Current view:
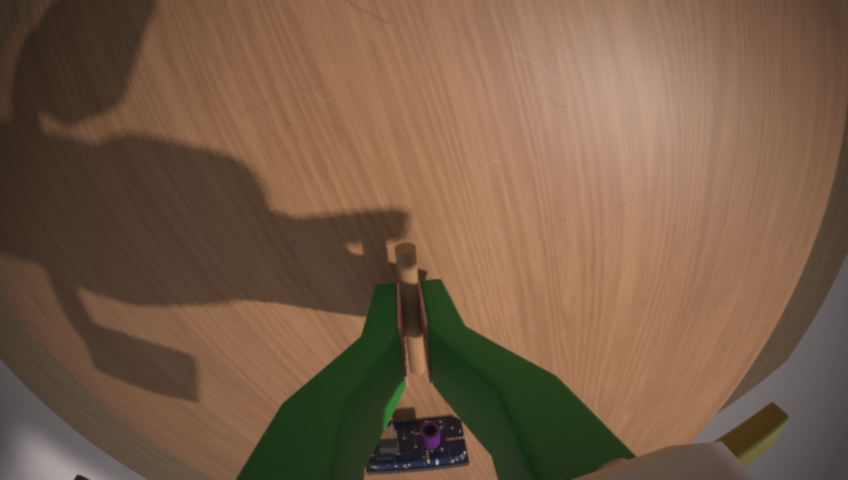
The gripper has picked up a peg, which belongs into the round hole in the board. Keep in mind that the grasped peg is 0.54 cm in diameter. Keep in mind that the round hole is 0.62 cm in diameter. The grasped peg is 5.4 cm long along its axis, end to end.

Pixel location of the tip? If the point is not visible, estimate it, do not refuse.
[417, 373]
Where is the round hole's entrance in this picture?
[429, 430]
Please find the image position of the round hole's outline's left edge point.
[422, 430]
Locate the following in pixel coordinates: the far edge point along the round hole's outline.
[429, 424]
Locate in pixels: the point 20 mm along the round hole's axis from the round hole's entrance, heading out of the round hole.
[428, 409]
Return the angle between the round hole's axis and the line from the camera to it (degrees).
25 degrees
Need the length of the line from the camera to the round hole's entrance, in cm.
16.0 cm
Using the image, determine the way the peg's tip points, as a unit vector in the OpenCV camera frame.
[0.05, 0.84, 0.54]
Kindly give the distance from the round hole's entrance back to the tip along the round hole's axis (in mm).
41.7 mm
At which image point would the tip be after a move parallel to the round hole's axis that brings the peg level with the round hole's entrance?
[423, 424]
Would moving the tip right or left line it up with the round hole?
Right
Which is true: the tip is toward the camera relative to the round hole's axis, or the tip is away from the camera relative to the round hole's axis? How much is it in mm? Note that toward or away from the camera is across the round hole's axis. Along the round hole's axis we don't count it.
Away, 3.2 mm
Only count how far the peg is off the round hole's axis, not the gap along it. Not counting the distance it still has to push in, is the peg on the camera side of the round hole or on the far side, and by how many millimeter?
On the far side, 3.2 mm.
